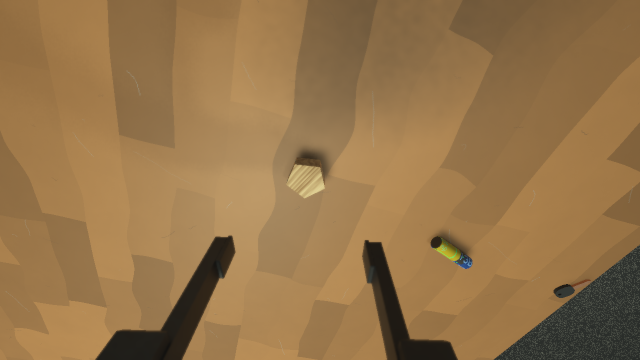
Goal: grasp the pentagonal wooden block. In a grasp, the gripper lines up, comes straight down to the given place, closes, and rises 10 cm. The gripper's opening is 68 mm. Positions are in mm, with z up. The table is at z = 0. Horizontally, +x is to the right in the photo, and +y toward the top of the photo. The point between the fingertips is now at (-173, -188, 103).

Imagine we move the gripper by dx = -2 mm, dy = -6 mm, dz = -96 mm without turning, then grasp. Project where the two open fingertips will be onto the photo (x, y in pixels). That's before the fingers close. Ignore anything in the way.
(269, 171) and (344, 174)

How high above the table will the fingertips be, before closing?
8 mm

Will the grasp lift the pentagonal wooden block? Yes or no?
Yes

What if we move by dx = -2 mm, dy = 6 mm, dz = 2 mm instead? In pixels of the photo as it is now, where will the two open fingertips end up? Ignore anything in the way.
(228, 236) and (361, 241)

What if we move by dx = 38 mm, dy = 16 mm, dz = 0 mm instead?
(306, 221) and (444, 225)

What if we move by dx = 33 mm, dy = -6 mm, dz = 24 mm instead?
(291, 291) and (443, 296)

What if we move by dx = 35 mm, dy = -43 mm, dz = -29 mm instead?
(306, 259) and (400, 262)

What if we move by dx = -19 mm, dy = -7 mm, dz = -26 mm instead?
(220, 223) and (327, 226)

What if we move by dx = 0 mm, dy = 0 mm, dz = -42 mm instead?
(254, 199) and (354, 203)

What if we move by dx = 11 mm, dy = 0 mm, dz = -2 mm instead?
(256, 240) and (383, 245)
